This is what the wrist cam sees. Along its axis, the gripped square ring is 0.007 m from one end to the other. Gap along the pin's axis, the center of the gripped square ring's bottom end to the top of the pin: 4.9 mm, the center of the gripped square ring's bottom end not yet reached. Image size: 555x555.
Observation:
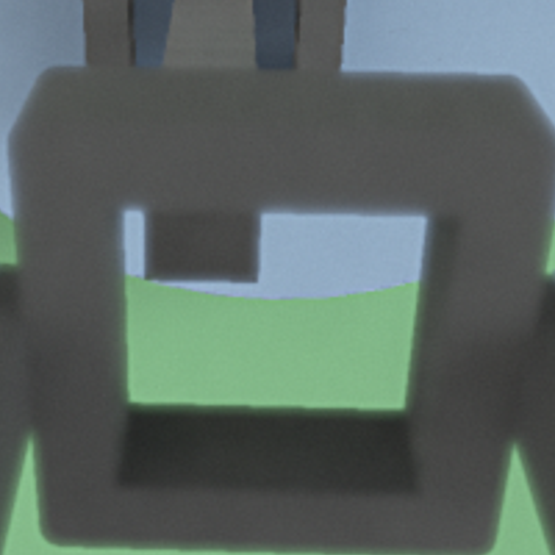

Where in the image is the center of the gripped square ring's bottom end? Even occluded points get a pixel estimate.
[271, 285]
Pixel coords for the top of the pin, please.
[202, 230]
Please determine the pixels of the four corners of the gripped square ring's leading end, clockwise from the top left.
[34, 64], [530, 73], [467, 468], [61, 457]
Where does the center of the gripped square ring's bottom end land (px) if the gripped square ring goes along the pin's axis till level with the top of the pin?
[268, 242]
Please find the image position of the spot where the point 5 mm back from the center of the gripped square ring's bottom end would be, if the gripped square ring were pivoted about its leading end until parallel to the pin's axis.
[274, 336]
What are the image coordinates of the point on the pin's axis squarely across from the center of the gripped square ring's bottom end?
[199, 272]
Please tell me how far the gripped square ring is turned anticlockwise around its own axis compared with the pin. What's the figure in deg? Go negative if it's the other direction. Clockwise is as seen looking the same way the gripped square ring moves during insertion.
0
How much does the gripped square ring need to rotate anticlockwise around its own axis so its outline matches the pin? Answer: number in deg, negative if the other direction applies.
0
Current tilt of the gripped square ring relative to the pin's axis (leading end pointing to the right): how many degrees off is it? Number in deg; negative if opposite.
0
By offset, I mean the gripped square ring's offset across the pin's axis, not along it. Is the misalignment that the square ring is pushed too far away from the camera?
Yes
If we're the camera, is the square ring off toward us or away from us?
away from us
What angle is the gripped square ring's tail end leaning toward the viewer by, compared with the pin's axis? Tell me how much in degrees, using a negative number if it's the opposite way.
0
